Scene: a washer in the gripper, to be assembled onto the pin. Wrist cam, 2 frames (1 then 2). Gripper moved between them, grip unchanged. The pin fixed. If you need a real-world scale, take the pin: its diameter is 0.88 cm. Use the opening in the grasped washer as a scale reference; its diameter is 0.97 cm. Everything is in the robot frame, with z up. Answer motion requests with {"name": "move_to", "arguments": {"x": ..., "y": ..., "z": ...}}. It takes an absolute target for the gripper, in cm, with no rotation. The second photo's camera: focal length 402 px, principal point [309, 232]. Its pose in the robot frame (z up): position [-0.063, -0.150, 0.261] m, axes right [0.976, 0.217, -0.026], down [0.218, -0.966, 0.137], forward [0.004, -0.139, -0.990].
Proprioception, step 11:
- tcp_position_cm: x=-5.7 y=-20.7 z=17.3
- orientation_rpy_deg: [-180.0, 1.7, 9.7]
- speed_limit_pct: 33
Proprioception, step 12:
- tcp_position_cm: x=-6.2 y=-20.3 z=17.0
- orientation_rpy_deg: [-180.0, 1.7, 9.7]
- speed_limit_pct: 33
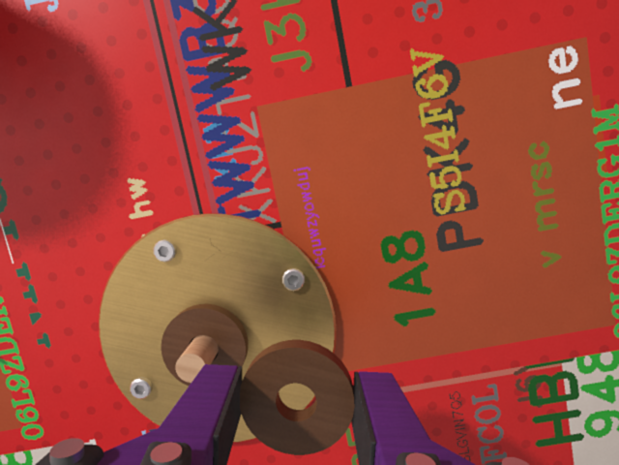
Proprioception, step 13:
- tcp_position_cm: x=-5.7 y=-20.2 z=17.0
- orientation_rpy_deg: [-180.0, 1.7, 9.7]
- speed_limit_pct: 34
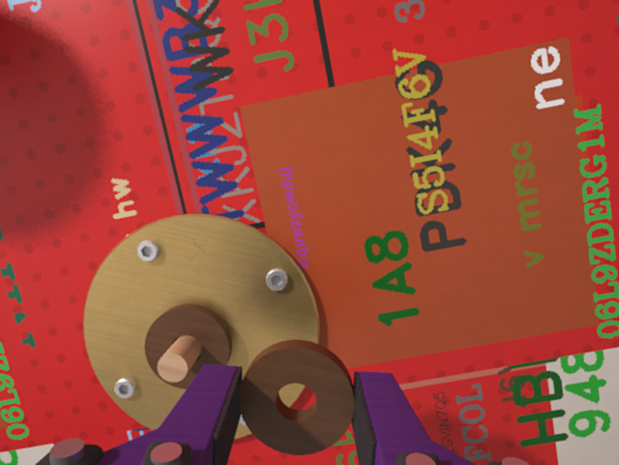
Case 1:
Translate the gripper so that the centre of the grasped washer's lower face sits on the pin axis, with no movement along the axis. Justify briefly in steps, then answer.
Now at x=-5.7 y=-20.2 z=17.0
Move by x=-3.6 y=-1.0 z=0.0
x: -5.7 - 3.6 = -9.3
y: -20.2 - 1.0 = -21.2
z: 17.0 + 0.0 = 17.0
=> {"name": "move_to", "arguments": {"x": -9.3, "y": -21.2, "z": 17.0}}

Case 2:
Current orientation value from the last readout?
[-180.0, 1.7, 9.7]
